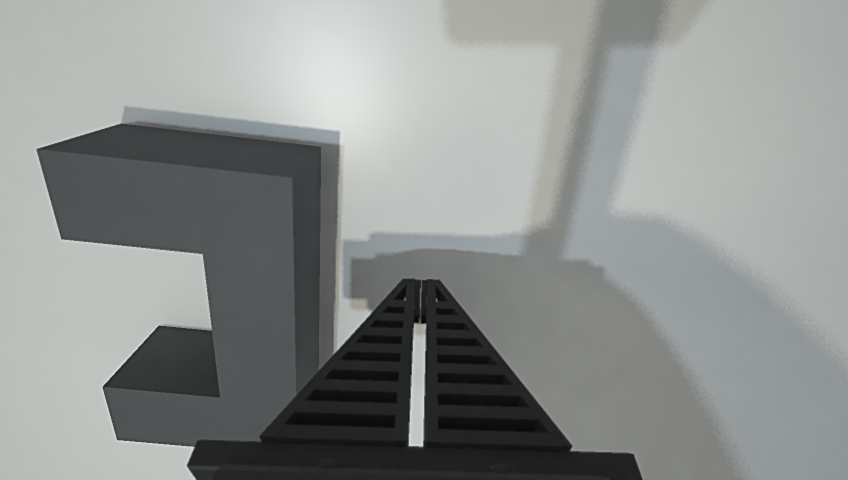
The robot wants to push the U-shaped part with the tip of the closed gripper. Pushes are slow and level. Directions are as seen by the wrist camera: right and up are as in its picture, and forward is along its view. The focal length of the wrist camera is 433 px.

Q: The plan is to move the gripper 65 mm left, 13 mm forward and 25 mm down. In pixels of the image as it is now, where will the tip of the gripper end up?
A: [239, 349]

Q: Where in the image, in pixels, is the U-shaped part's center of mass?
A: [231, 301]

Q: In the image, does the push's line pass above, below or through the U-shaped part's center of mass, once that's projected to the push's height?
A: Below it

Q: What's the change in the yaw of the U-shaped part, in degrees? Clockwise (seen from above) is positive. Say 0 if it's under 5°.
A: 27
